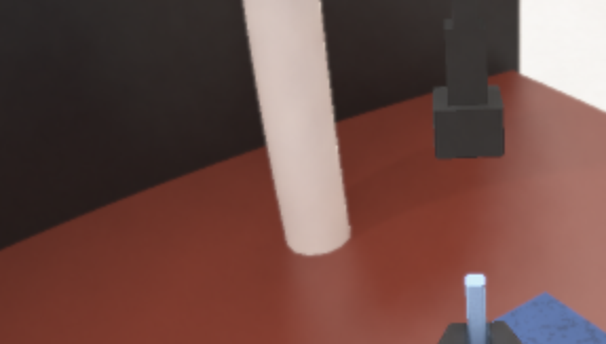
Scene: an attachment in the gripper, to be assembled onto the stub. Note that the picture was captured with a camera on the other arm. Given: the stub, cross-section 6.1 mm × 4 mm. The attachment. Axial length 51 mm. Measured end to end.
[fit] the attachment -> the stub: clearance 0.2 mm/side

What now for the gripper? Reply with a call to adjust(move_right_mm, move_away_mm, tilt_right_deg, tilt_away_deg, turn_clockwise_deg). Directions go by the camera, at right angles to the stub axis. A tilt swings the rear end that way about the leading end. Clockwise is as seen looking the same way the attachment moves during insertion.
adjust(0.1, -3.7, 0, 9, 0)
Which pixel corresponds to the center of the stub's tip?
[474, 280]
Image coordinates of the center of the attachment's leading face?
[468, 143]
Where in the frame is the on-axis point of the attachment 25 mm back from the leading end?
[464, 19]
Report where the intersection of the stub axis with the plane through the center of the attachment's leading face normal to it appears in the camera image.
[469, 148]
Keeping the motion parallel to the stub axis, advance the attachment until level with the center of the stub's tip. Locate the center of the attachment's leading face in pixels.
[474, 273]
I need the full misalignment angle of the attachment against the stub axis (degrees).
9°
